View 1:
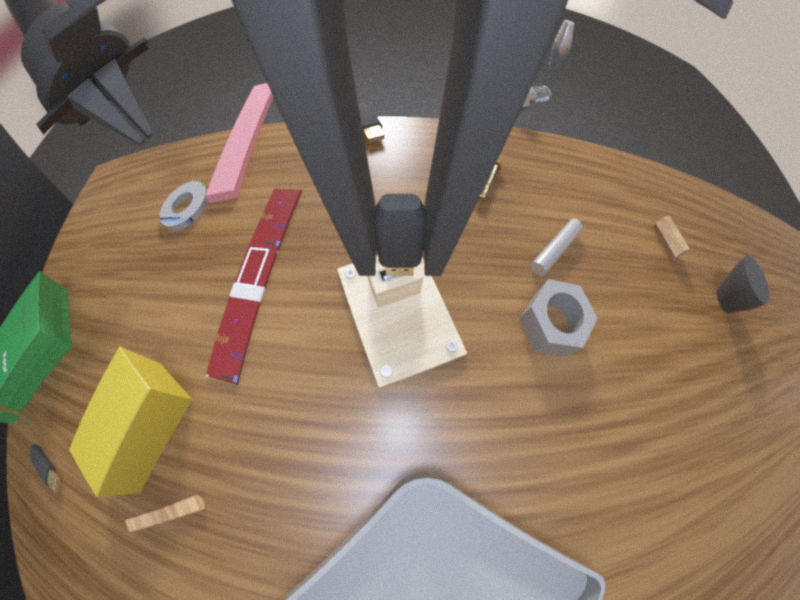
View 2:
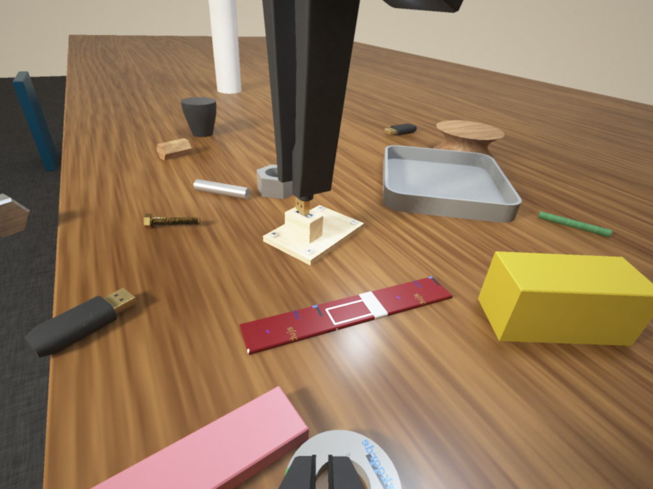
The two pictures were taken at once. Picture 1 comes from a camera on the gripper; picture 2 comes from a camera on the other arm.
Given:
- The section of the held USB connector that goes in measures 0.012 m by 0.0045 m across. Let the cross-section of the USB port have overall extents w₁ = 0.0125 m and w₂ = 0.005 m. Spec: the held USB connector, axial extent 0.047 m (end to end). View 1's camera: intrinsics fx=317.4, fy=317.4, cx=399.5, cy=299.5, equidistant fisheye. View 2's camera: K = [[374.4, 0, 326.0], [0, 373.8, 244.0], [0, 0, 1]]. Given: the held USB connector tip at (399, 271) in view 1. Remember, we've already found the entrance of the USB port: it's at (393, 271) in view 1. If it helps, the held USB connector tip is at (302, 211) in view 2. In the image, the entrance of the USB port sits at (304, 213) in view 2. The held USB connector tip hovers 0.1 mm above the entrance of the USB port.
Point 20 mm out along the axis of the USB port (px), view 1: (393, 247)
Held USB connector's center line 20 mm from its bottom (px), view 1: (399, 247)
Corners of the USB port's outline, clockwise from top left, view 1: (378, 271), (405, 262), (409, 272), (382, 281)
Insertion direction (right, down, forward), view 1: [0.00, 0.39, 0.92]
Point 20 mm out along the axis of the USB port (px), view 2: (304, 186)
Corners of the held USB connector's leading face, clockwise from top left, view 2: (295, 208), (301, 207), (309, 214), (303, 216)
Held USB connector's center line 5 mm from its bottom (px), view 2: (302, 205)
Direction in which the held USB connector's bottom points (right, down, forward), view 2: [-0.05, 0.83, 0.55]
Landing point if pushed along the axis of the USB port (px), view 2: (302, 211)
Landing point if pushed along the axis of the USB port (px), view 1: (399, 272)
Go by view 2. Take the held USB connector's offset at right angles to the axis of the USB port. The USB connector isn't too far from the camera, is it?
Yes, it is.
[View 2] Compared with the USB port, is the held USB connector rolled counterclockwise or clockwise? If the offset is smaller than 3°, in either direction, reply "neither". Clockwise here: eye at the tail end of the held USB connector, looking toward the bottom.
Clockwise
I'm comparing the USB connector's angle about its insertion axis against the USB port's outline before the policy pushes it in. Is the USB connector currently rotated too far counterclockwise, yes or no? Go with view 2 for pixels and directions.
No.
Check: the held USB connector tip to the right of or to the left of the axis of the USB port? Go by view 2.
Left
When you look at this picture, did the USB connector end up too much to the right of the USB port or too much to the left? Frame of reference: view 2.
left
